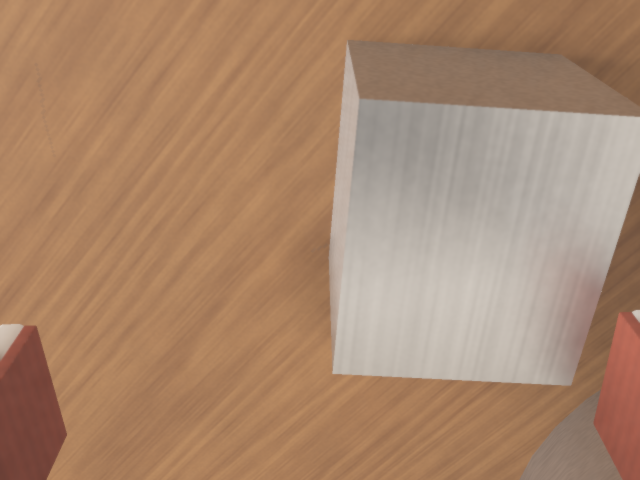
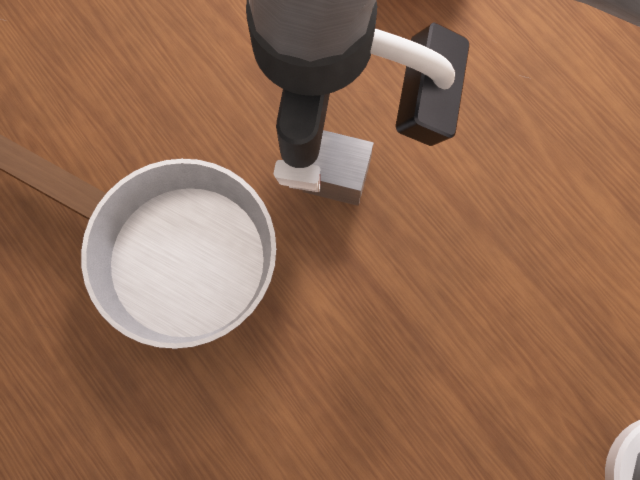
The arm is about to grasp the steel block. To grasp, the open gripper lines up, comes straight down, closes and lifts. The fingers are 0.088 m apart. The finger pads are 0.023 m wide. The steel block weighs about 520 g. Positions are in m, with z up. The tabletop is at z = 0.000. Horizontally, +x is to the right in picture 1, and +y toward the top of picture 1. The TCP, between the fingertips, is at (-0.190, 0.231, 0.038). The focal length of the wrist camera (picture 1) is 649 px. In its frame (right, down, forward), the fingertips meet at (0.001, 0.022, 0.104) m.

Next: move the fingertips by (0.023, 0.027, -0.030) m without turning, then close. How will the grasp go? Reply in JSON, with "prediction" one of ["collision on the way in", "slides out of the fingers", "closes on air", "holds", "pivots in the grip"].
{"prediction": "holds"}

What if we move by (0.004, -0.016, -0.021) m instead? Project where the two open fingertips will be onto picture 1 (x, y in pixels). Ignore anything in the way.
(125, 374) and (564, 365)

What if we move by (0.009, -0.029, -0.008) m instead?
(145, 472) and (603, 462)
